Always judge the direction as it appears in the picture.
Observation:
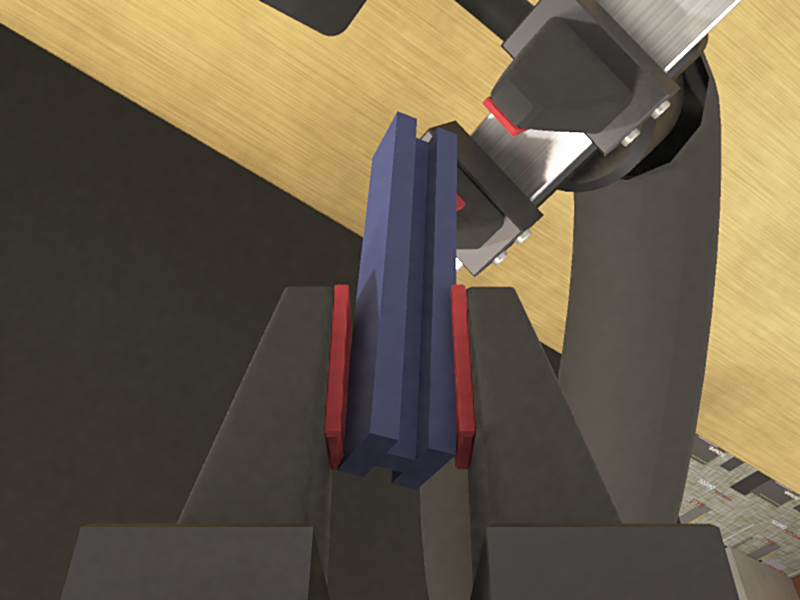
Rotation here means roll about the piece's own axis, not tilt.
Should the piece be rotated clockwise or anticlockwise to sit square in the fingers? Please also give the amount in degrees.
anticlockwise, 24°
